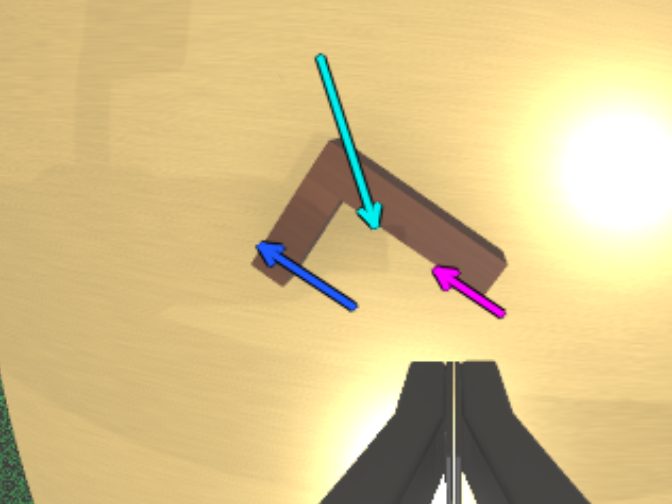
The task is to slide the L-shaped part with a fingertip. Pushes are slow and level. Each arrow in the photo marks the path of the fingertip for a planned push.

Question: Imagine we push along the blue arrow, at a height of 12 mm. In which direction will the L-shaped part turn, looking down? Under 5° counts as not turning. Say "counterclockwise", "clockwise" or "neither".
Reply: clockwise
